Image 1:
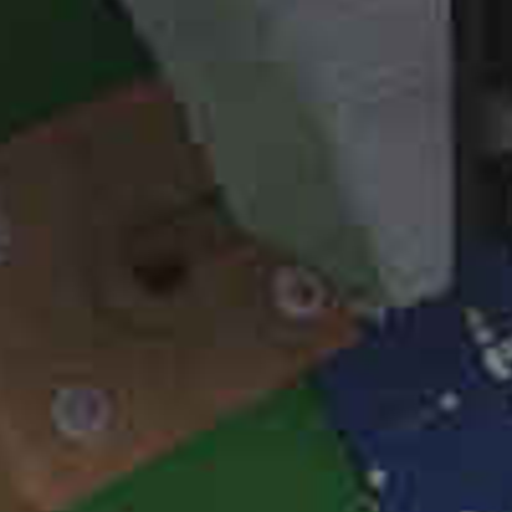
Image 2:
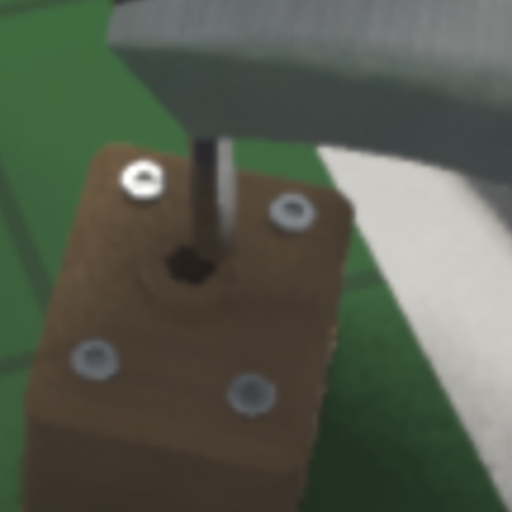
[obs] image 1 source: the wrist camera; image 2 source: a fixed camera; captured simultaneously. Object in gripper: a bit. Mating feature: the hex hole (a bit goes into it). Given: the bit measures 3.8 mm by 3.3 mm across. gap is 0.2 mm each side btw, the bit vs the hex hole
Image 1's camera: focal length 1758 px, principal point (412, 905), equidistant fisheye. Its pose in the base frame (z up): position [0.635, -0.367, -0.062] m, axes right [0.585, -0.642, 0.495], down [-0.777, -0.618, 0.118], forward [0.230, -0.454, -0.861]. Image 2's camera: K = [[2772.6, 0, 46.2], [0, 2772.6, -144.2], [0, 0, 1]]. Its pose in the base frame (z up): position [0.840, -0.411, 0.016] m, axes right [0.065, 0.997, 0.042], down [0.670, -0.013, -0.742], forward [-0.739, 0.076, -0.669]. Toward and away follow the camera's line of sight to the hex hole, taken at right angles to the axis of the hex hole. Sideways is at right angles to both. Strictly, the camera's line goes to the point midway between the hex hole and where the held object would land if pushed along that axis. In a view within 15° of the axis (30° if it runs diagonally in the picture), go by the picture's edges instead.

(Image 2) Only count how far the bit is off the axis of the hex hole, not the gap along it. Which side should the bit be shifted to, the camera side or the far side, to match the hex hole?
The camera side, 1 mm.

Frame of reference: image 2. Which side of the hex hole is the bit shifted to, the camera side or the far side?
The far side, 1 mm.

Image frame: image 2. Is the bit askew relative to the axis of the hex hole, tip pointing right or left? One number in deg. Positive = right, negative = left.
5

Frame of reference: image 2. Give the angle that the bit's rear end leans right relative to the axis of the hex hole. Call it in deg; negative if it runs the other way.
-5

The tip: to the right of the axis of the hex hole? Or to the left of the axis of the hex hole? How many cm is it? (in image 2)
Right, 0.2 cm

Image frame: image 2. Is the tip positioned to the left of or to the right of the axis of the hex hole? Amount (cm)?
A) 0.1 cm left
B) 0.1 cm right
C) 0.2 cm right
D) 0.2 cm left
C

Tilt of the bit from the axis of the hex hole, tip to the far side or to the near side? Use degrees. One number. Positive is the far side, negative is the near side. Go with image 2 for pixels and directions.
-2

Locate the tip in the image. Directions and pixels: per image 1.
(144, 245)

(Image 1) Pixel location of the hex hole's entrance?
(163, 266)

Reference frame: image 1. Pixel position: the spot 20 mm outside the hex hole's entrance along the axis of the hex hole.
(314, 185)

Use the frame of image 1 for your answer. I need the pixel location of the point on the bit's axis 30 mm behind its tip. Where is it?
(406, 157)

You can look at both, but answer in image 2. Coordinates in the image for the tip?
(214, 247)

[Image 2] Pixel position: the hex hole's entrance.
(190, 263)

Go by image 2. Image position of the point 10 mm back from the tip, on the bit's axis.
(211, 175)

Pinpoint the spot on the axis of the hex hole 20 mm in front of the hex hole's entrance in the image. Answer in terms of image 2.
(204, 123)

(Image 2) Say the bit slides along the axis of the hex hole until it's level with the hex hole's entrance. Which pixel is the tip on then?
(213, 255)

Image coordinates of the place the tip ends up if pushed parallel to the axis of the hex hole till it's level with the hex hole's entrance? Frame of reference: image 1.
(136, 250)

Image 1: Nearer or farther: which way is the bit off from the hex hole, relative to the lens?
Nearer

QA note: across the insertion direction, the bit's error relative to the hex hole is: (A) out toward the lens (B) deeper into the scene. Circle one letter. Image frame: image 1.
A
